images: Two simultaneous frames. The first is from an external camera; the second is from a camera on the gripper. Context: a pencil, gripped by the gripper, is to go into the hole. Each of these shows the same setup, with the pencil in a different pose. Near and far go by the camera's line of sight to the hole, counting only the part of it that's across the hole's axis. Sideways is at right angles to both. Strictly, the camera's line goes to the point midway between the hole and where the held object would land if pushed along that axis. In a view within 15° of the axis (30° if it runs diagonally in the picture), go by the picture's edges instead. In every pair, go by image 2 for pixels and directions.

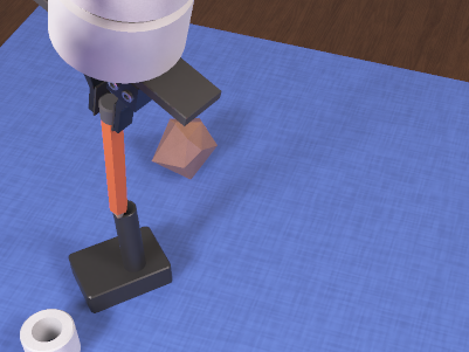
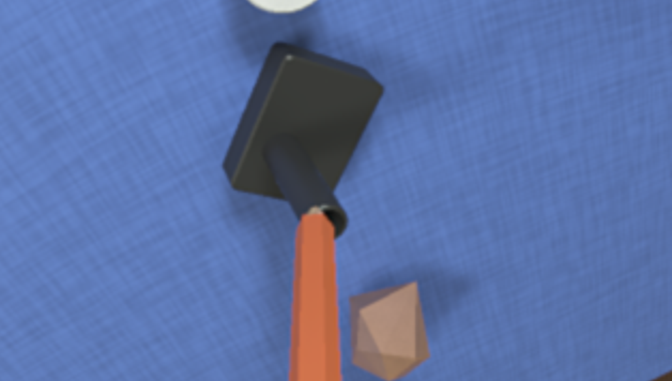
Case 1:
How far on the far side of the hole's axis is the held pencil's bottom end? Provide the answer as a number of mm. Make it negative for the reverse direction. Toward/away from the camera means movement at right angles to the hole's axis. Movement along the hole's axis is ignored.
-9.1
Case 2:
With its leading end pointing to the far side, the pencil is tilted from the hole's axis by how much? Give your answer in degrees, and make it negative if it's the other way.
16
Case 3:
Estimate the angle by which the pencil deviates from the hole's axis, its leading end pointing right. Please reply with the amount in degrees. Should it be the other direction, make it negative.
11

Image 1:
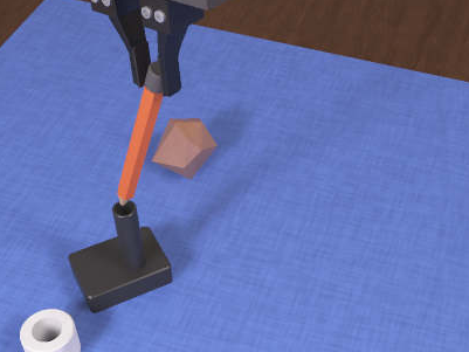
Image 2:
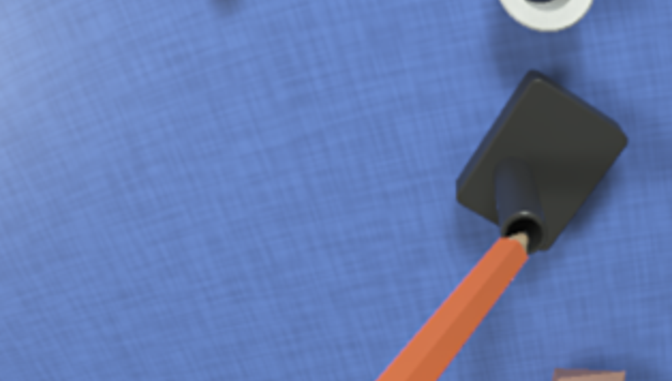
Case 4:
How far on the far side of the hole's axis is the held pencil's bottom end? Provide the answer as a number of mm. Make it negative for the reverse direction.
-1.3
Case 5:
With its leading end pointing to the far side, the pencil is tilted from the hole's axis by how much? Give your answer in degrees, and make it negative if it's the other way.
6
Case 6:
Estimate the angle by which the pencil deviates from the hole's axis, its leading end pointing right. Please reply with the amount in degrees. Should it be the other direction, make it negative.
19

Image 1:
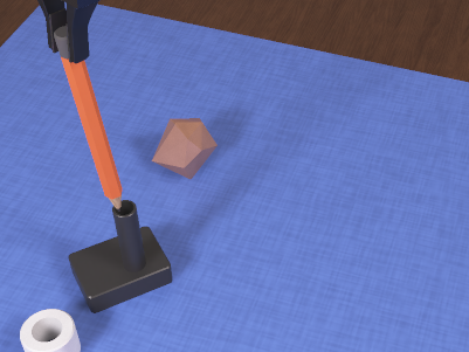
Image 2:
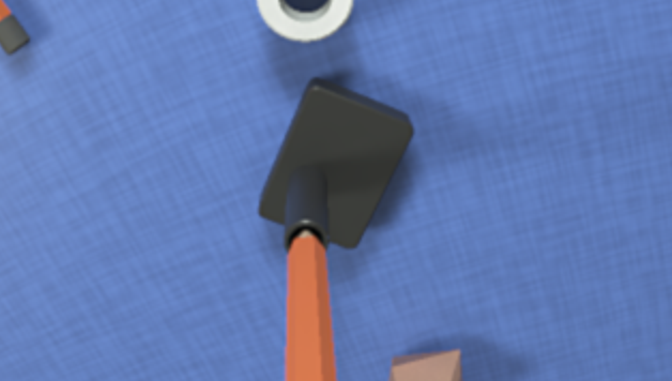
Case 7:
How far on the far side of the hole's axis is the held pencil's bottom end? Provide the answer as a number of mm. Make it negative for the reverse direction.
-3.9
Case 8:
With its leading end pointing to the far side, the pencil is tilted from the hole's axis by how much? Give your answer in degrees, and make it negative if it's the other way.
4
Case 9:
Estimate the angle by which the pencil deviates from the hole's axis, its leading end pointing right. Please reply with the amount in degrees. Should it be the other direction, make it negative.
-1
